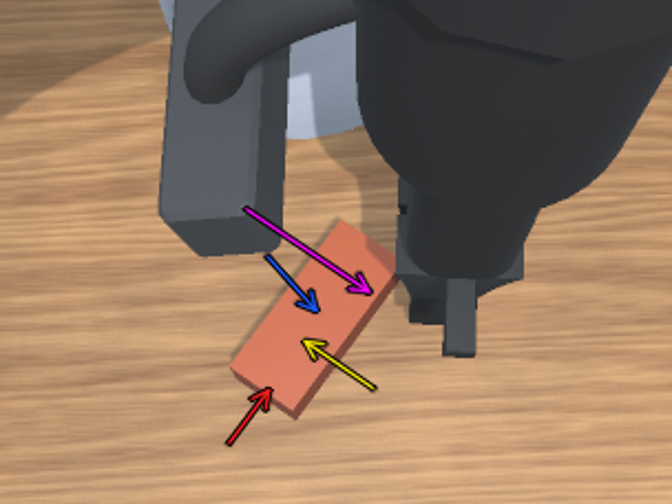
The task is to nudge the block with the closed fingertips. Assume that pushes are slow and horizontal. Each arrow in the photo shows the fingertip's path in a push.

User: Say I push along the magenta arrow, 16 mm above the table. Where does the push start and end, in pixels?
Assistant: From (245, 209) to (368, 291)

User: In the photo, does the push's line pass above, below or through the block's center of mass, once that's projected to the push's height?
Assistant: Above it

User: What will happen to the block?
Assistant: It slides, and turns clockwise by about 45° (seen from above).
